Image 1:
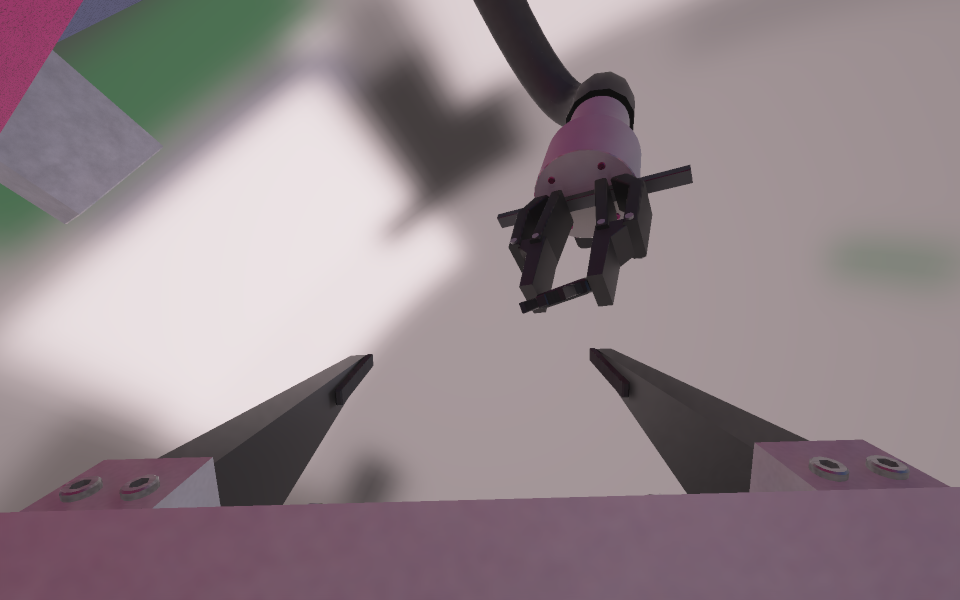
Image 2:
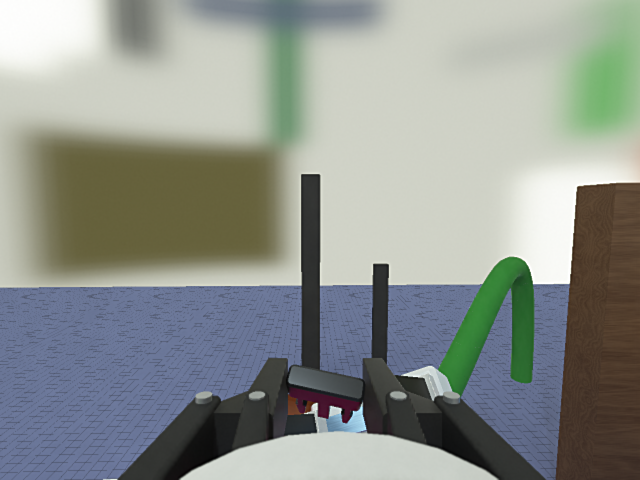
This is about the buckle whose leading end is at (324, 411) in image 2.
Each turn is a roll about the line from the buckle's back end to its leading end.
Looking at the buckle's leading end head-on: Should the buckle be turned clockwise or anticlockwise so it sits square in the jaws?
Clockwise
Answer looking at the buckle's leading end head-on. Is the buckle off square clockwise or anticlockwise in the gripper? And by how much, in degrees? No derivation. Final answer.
Anticlockwise, 12°
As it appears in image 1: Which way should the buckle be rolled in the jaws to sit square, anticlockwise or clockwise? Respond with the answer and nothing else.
Clockwise
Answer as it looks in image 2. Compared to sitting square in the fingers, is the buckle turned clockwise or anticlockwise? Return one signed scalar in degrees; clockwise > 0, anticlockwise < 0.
12
